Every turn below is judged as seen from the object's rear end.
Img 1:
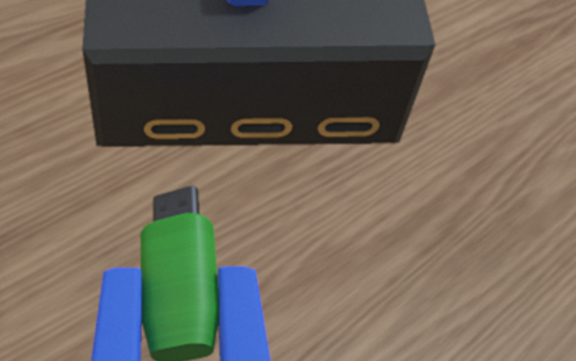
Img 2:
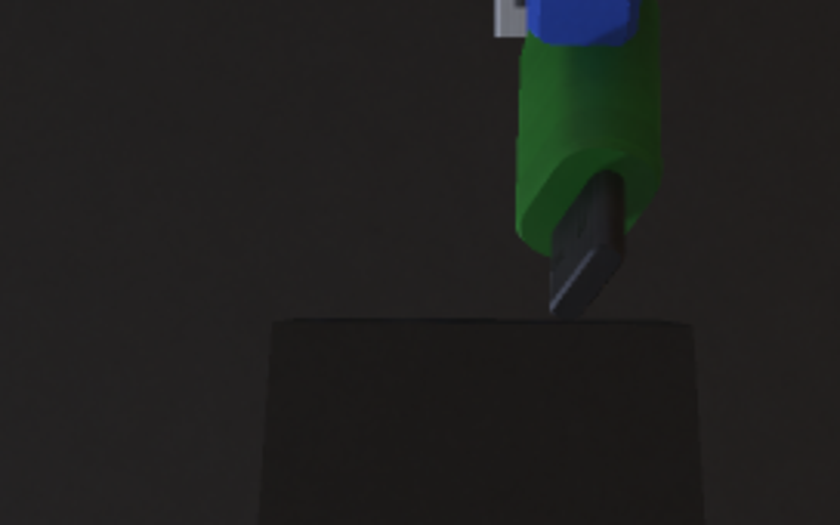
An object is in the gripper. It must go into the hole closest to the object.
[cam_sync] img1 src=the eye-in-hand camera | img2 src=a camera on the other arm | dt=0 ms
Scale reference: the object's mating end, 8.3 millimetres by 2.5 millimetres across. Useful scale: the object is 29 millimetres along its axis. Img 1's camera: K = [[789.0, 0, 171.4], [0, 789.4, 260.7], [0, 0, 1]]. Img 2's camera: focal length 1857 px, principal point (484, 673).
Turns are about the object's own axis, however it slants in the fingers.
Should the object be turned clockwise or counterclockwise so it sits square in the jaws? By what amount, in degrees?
23.4° clockwise
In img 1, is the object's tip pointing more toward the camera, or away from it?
away
